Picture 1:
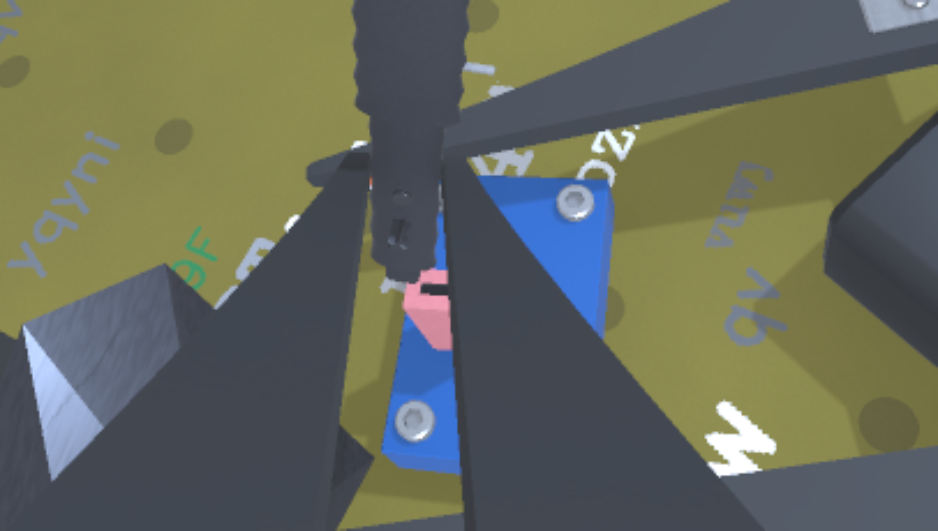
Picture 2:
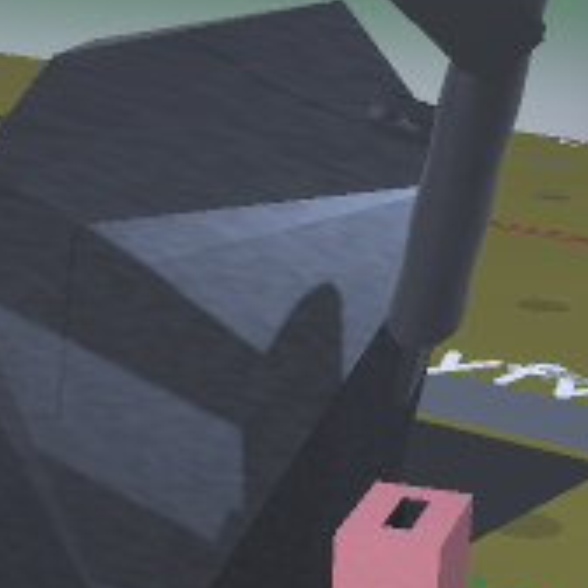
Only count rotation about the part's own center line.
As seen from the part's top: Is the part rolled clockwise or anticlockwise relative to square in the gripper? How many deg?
clockwise, 10°

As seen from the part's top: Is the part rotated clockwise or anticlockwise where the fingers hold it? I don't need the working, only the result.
clockwise

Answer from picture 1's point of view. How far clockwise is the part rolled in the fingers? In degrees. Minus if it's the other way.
10

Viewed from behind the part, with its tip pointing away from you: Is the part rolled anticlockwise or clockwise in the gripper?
clockwise
